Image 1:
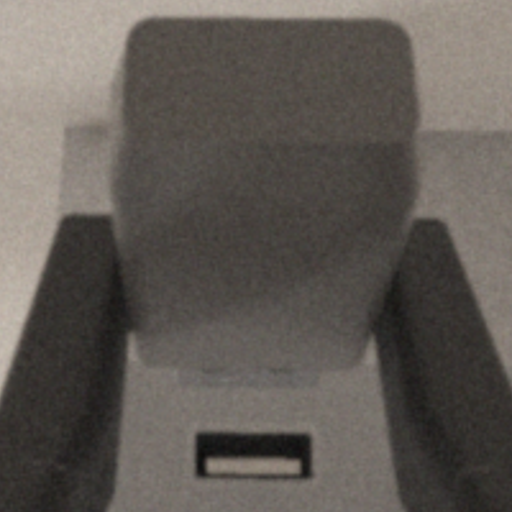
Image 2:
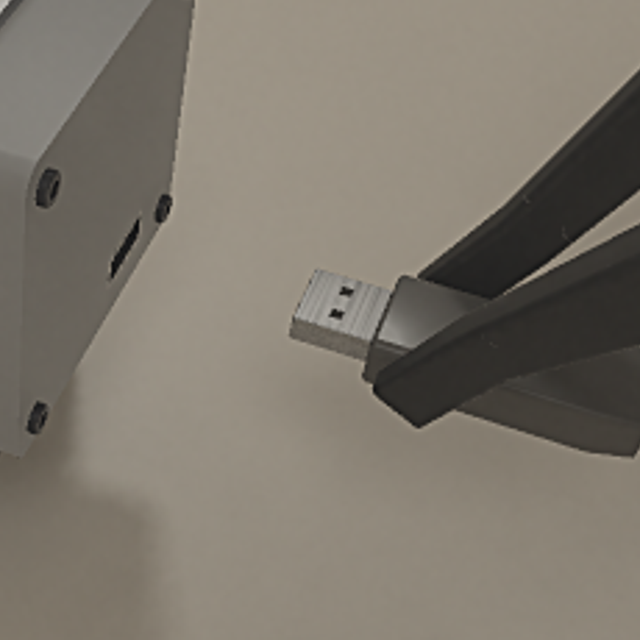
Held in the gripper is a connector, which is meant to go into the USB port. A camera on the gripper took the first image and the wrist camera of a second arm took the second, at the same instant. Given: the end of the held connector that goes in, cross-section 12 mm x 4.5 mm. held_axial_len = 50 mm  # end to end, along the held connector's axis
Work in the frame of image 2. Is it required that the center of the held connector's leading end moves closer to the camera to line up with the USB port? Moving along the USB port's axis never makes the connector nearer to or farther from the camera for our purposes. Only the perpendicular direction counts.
Yes

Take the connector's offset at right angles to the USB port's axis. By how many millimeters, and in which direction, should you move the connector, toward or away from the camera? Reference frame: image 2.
2.1 mm toward the camera

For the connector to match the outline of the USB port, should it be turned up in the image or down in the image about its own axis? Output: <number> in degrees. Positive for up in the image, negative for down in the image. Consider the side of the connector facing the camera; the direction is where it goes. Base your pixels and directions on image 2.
0.0
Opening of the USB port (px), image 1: (253, 455)
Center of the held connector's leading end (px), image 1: (245, 362)
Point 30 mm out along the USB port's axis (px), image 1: (264, 372)
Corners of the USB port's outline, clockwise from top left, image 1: (194, 431), (311, 433), (313, 480), (194, 478)
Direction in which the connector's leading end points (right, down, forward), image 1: [0.01, 0.54, 0.84]
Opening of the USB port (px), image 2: (124, 248)
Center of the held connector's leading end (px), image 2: (301, 302)
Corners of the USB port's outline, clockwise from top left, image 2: (140, 214), (137, 236), (109, 284), (111, 261)
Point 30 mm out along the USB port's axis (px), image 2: (311, 305)
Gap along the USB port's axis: 28.2 mm
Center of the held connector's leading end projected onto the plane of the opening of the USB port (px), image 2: (127, 249)
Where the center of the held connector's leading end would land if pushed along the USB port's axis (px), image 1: (238, 441)

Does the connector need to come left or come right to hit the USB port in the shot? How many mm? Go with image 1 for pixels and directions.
Right, 1.5 mm

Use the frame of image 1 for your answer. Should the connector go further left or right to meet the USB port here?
right
